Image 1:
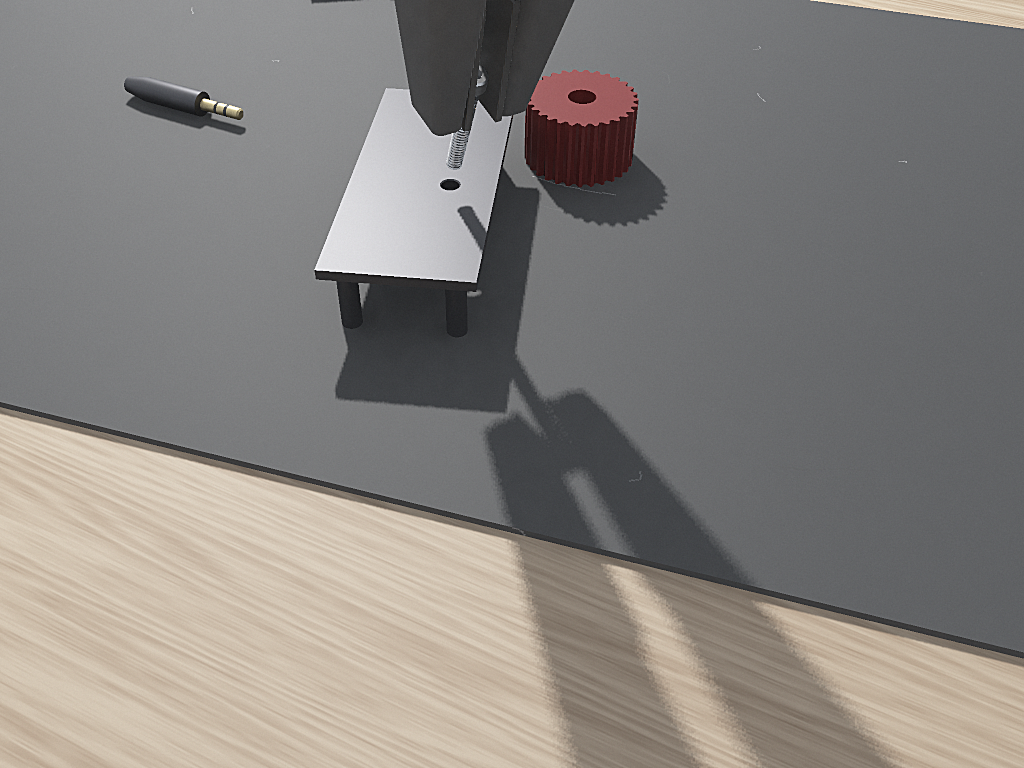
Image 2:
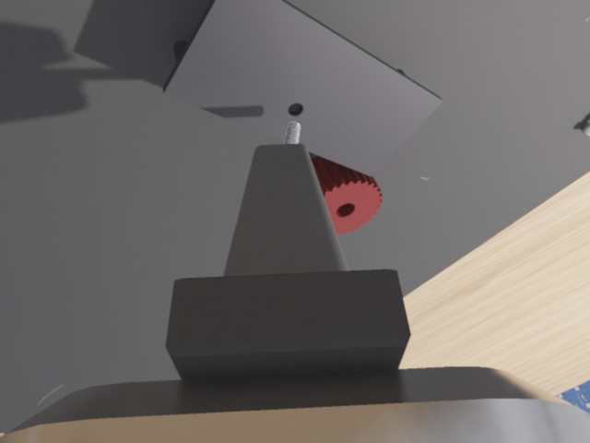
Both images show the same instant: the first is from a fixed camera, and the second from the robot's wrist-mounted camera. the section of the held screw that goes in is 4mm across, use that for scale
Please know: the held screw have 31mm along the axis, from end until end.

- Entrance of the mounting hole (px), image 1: (450, 184)
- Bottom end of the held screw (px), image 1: (453, 163)
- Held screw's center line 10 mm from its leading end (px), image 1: (460, 137)
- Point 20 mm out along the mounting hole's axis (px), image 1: (447, 111)
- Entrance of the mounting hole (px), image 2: (295, 110)
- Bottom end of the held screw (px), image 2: (293, 126)
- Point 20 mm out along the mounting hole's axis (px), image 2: (315, 153)
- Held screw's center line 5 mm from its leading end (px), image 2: (292, 137)
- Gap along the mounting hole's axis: 7 mm
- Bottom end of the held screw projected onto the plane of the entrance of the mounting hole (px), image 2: (286, 111)
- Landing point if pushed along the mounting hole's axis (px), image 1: (454, 190)
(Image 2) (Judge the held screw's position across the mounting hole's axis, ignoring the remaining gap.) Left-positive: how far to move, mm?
-2 mm
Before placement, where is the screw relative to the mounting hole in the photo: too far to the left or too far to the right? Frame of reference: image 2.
It's too far to the left.
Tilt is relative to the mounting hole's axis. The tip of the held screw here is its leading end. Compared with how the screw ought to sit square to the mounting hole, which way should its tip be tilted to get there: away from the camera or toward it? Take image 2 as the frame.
Toward it
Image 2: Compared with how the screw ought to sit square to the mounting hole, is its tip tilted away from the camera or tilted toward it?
Away from the camera
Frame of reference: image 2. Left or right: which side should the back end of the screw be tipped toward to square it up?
Right
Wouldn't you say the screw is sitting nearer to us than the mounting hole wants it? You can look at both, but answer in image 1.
Yes
